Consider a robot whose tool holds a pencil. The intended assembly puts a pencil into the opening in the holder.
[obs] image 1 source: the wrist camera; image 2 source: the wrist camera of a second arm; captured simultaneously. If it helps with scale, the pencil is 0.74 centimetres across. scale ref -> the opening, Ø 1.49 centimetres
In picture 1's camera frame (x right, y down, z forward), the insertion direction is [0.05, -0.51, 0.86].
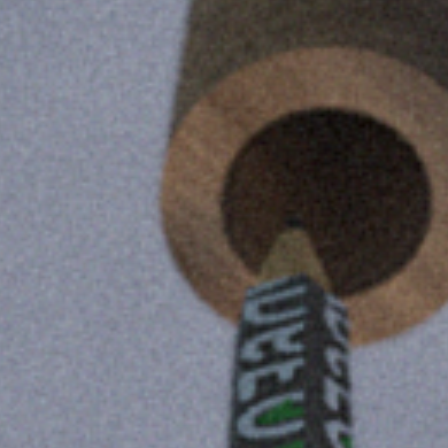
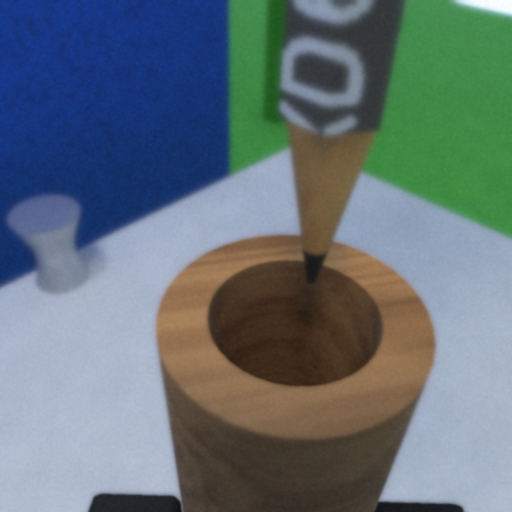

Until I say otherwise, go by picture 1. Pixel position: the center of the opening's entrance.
(326,206)

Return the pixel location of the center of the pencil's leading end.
(293,219)

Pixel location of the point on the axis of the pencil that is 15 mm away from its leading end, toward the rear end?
(291,326)

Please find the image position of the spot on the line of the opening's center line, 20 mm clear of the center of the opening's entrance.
(328,349)

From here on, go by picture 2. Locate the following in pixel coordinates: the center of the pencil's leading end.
(311,280)

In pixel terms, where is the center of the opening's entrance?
(294,314)

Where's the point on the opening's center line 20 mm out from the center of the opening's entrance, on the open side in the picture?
(320,76)

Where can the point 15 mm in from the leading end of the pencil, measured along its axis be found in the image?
(333,109)

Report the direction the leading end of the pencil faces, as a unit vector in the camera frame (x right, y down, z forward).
[-0.03, 0.77, 0.64]

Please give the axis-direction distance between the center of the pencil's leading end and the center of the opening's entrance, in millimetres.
2.3

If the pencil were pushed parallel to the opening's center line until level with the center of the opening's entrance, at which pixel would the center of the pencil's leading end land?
(308,300)

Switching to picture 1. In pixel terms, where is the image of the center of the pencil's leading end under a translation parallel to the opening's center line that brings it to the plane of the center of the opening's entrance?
(293,204)

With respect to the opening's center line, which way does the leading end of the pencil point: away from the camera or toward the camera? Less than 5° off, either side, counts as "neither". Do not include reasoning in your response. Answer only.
neither

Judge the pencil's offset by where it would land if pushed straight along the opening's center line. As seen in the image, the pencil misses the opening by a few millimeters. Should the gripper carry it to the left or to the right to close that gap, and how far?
To the right, 2.3 mm

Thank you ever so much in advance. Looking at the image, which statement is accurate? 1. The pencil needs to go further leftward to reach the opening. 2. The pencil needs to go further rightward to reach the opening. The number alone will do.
2

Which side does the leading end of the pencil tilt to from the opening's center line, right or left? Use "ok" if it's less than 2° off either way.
ok
